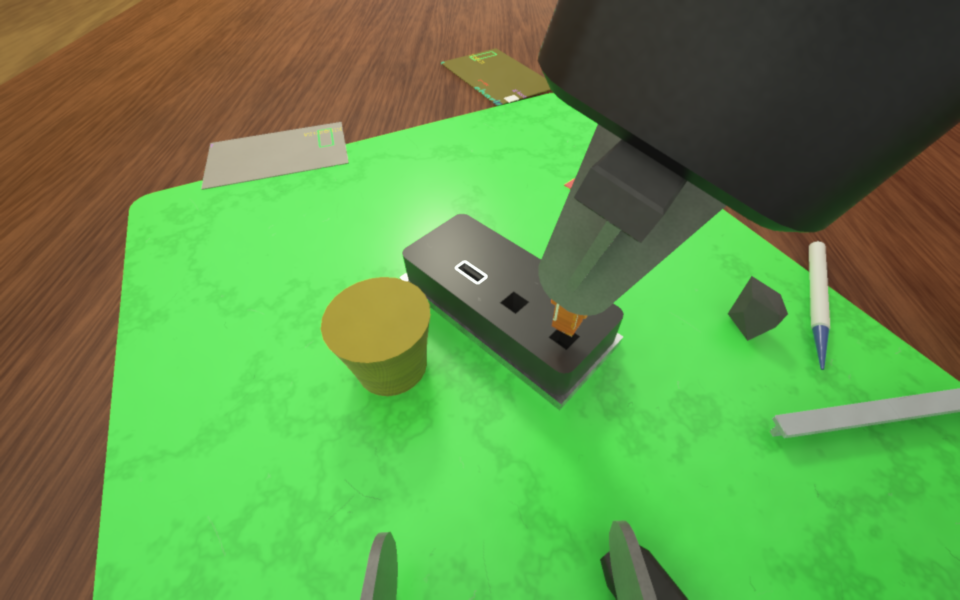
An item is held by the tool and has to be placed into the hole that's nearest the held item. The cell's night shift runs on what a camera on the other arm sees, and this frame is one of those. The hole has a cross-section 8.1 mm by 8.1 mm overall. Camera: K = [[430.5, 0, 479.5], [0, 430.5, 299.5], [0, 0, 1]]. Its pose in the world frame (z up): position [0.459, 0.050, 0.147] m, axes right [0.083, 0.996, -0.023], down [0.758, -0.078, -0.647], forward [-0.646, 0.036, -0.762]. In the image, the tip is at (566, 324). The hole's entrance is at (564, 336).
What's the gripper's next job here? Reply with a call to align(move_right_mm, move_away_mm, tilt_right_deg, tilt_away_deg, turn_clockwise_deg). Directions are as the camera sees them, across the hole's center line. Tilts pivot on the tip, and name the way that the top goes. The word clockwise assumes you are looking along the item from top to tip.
align(0.0, 0.0, 0, 0, 9)
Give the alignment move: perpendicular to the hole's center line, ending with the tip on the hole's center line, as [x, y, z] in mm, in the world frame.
[0.0, 0.0, 0.0]
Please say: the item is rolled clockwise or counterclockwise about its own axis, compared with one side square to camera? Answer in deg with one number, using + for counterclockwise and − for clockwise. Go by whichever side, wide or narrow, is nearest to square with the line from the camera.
-18
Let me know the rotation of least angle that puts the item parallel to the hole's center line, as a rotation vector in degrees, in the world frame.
[0, 0, 0]
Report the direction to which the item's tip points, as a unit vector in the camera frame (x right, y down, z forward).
[0.02, 0.65, 0.76]
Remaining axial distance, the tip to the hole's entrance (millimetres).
7 mm
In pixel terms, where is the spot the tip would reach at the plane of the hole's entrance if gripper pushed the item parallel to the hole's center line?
(564, 336)
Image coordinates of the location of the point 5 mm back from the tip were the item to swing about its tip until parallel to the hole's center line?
(568, 315)
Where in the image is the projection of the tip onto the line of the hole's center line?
(566, 324)
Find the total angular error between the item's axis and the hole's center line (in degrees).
0 degrees
